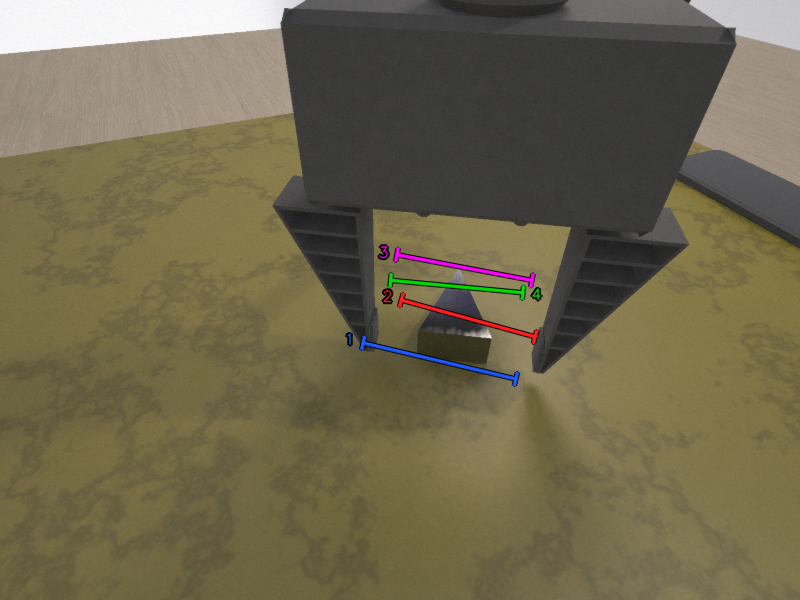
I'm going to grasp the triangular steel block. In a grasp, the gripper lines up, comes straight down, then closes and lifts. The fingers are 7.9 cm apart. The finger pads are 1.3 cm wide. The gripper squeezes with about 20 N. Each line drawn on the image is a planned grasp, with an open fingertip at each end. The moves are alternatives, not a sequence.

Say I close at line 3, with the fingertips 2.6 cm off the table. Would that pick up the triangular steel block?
No

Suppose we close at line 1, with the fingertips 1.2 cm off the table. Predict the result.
The fingers miss it, and close on air.
